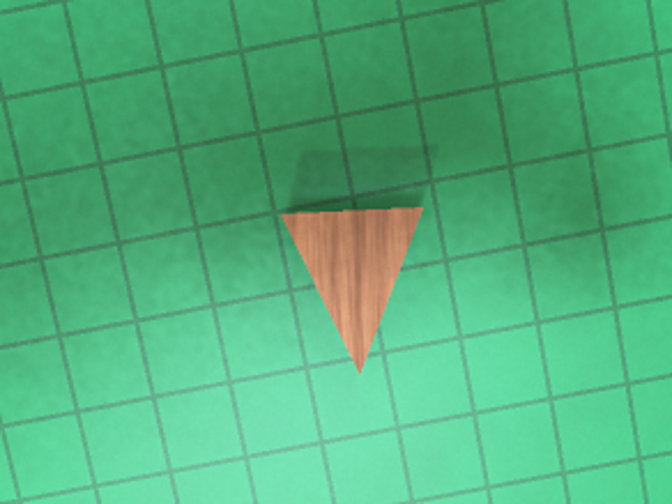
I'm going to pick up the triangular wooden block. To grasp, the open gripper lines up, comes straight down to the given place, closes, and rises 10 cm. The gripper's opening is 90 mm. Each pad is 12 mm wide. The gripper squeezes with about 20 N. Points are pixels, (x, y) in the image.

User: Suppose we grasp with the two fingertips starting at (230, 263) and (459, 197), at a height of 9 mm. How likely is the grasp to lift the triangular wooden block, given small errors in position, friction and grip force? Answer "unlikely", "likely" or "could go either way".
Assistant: likely
